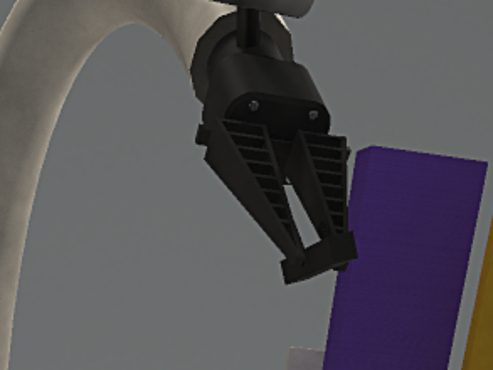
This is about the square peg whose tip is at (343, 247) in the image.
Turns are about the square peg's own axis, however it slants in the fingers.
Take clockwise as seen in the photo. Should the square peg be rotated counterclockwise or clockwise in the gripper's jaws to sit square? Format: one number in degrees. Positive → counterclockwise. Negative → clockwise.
-18.6

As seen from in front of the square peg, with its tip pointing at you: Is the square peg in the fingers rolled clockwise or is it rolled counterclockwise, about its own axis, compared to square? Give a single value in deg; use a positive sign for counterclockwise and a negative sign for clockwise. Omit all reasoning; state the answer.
+18.6

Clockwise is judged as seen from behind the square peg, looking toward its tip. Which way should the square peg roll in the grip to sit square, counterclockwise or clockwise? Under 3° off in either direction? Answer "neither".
Counterclockwise
